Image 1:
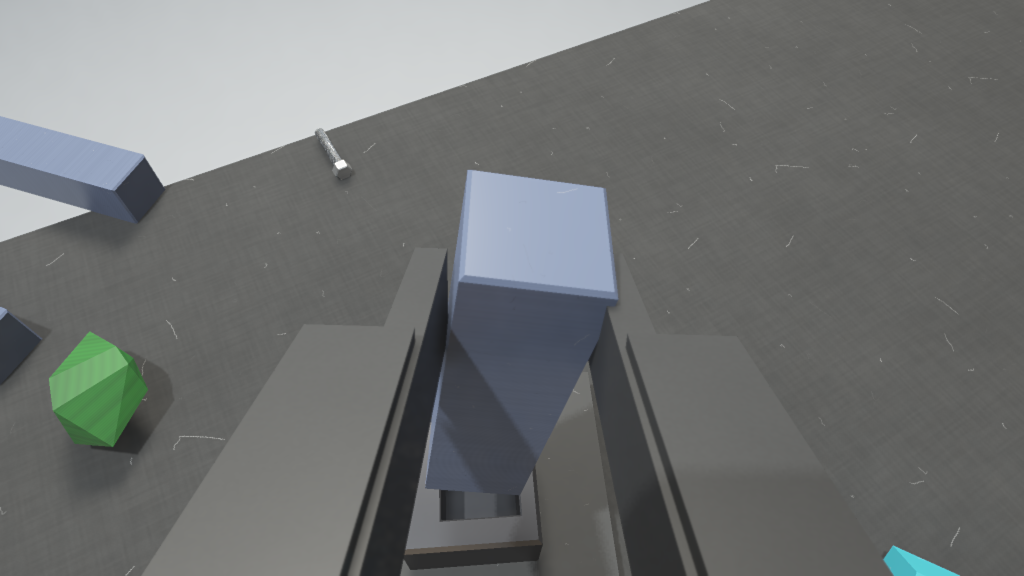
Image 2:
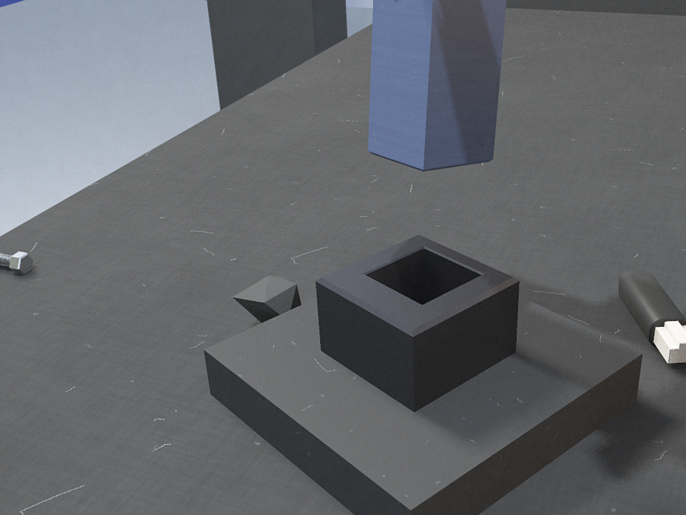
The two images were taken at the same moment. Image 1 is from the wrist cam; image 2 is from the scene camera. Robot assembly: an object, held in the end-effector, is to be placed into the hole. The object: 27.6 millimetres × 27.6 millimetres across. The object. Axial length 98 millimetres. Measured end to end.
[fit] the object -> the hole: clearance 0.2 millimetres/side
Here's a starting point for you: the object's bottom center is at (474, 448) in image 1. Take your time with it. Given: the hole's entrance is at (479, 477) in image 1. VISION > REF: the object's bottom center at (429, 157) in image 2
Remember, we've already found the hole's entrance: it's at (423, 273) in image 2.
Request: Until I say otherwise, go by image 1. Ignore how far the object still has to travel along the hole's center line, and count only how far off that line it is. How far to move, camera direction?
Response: 4.1 mm away from the camera.
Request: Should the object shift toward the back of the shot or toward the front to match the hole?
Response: Toward the back
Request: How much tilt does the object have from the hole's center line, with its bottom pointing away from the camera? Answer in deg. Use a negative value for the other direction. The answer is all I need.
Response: -3
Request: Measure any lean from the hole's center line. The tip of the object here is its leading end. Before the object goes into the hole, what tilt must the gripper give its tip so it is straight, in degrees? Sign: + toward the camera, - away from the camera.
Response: -3°
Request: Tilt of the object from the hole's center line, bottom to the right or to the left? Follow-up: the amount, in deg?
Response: 9° left
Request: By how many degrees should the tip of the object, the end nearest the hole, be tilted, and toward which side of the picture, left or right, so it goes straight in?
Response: 9° to the right
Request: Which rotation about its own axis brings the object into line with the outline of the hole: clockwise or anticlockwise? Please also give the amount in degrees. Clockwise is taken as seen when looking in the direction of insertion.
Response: 5° anticlockwise
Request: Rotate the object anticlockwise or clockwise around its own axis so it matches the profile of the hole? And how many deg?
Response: 5° anticlockwise
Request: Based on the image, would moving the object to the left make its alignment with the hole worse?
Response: Yes
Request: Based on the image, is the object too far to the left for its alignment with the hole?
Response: Yes
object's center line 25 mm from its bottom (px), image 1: (485, 410)
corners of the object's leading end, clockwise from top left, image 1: (435, 406), (517, 413), (516, 493), (428, 486)
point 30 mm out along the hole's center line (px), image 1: (477, 449)
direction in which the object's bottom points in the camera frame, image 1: [-0.17, 0.60, 0.78]
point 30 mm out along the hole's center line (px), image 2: (422, 192)
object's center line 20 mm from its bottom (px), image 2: (433, 93)
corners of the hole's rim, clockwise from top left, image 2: (365, 273), (423, 246), (482, 273), (422, 303)
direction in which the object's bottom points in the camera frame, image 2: [-0.02, 0.94, 0.34]
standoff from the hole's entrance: 43.1 mm
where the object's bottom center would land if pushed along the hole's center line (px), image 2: (430, 278)
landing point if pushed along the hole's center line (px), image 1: (478, 489)
